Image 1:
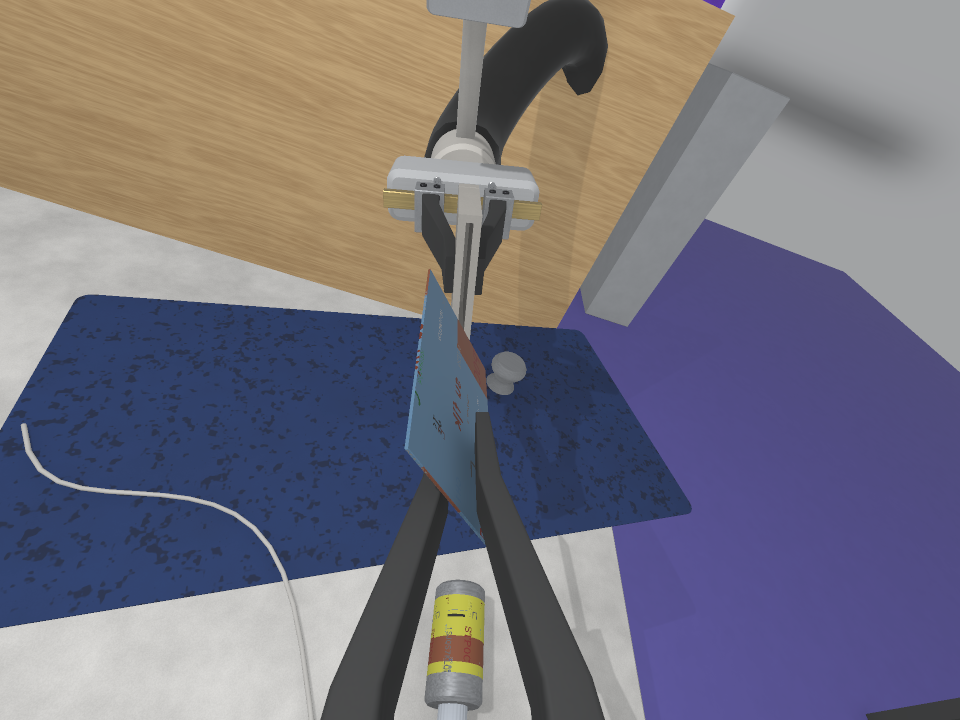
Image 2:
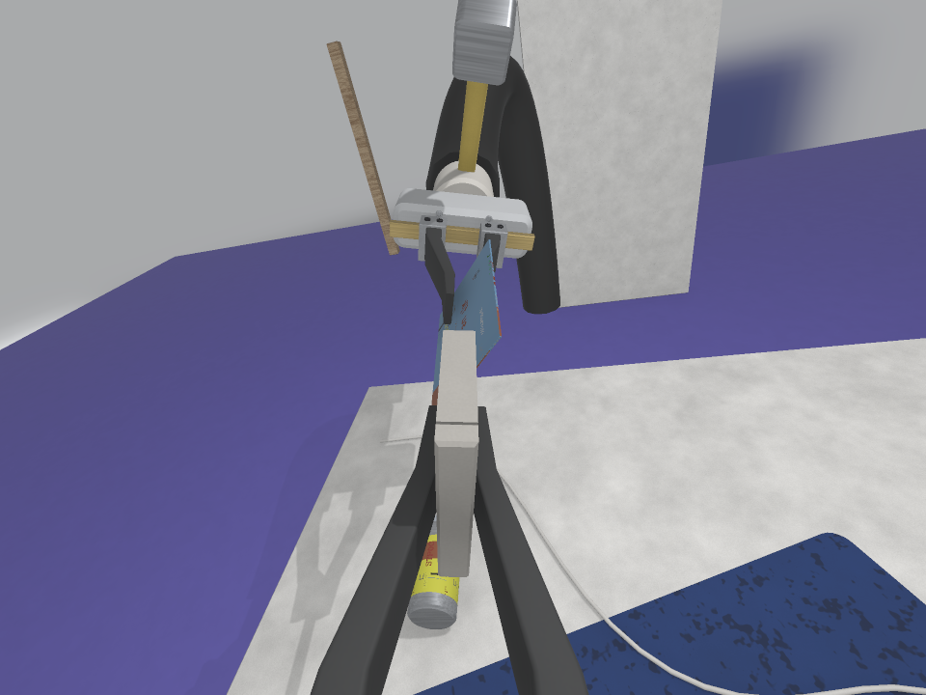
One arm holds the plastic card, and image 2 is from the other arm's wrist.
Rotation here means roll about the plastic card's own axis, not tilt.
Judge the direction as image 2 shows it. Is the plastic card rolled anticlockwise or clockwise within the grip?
Clockwise
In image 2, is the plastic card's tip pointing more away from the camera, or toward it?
Toward
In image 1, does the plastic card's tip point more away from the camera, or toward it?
Away
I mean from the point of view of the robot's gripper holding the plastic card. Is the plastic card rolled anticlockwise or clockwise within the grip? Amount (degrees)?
Anticlockwise, 24.3°
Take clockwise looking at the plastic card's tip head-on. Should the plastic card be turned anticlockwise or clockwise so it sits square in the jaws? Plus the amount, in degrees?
Anticlockwise, 24.3°
